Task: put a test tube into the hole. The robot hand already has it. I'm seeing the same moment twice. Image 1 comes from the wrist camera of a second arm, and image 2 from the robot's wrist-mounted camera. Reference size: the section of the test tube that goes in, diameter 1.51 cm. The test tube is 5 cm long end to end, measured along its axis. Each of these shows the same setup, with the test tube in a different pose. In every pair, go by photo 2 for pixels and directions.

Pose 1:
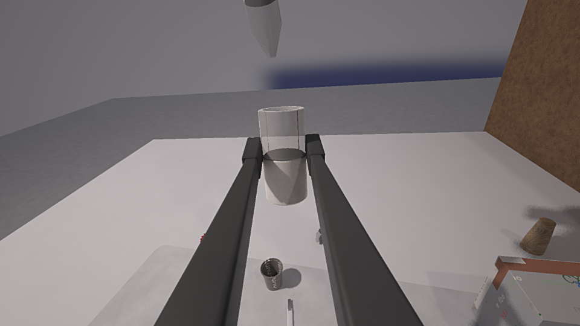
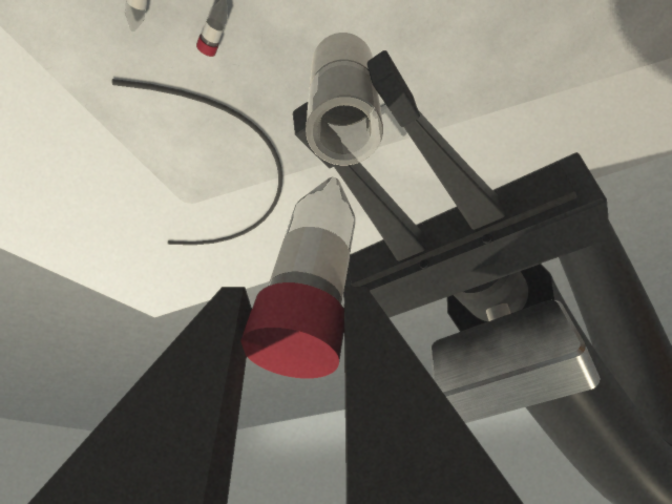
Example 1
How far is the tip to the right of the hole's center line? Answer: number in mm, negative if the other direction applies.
-3.3
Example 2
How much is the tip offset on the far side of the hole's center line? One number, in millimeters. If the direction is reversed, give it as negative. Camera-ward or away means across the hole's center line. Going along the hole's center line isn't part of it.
+0.2
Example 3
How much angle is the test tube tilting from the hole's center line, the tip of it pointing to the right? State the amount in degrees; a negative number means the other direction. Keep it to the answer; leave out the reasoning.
+9

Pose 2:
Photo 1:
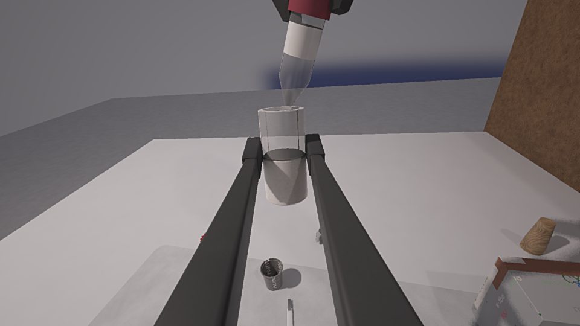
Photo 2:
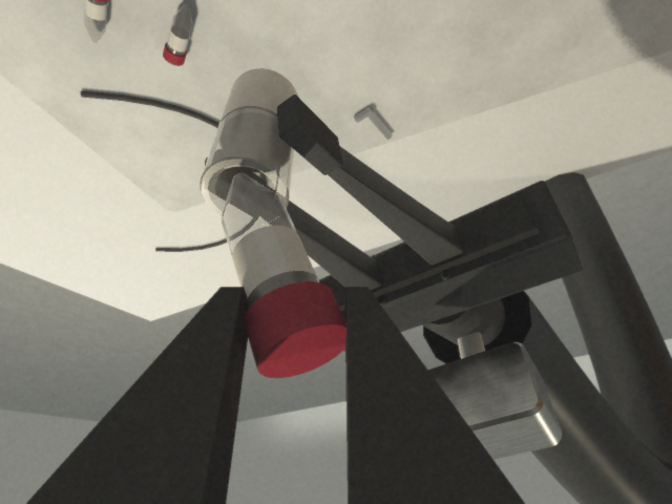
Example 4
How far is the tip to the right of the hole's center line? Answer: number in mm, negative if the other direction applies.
-2.0
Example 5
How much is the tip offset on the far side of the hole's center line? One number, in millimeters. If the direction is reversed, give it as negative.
-5.8
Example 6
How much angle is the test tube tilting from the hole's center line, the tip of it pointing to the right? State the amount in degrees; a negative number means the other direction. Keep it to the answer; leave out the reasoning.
-22

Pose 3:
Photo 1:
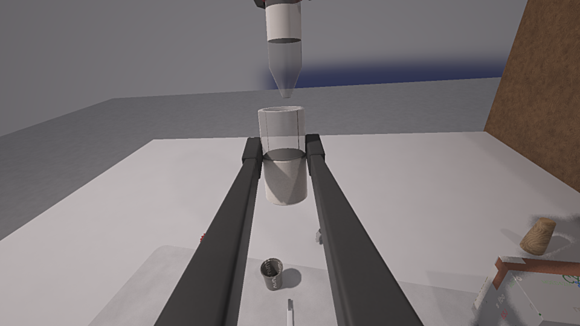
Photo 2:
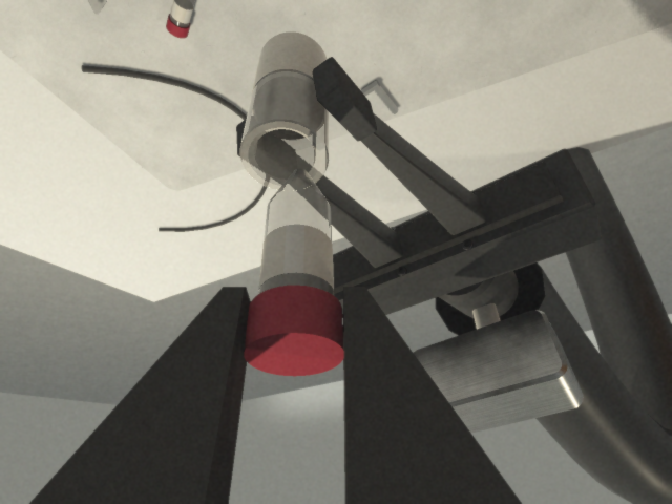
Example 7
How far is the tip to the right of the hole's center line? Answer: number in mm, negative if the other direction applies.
+4.3
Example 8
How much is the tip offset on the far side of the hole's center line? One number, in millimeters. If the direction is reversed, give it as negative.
0.0
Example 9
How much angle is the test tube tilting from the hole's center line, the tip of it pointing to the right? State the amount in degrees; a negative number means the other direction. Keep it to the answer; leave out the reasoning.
-1

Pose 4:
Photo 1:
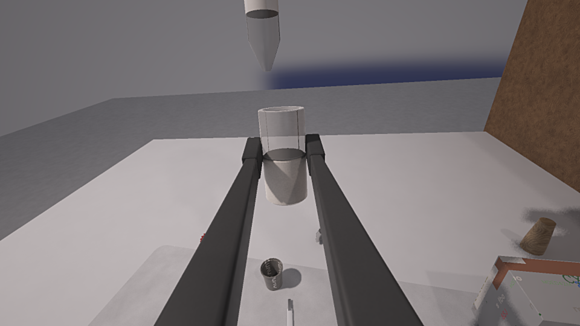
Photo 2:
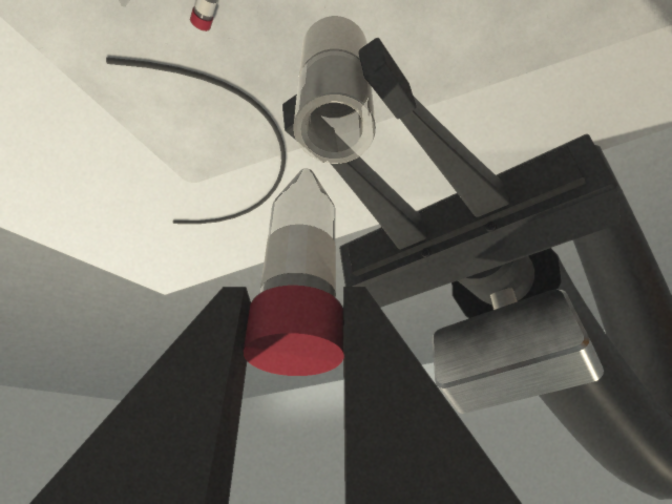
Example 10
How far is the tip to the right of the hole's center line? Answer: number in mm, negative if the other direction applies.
-7.2
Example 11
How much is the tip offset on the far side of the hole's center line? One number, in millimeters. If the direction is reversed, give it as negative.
+0.7
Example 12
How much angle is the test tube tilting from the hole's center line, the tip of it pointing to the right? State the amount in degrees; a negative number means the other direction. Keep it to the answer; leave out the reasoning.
0

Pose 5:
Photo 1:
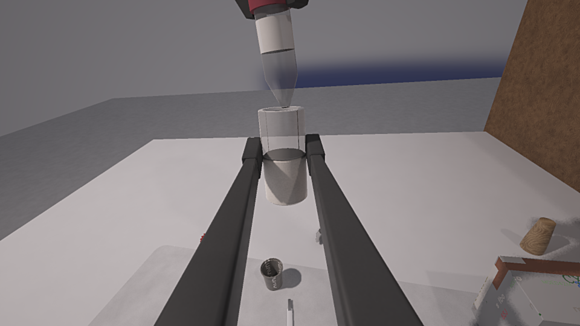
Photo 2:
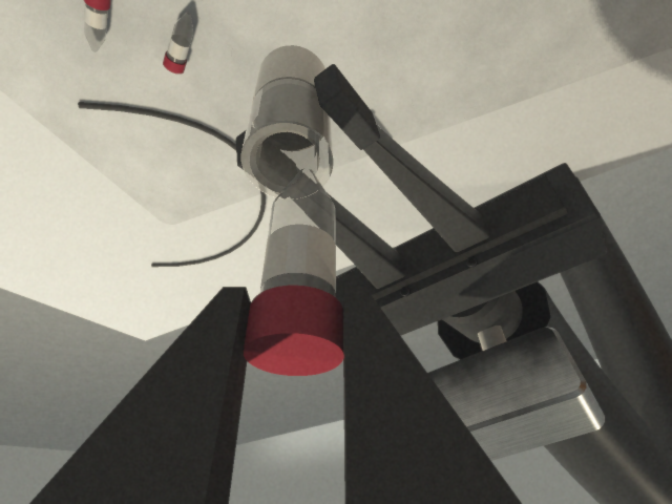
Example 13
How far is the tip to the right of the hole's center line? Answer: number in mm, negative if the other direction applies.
+4.9
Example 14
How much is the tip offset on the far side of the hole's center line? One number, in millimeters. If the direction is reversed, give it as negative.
+1.9
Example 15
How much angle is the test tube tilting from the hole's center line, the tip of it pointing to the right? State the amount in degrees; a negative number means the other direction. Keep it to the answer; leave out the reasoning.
+2
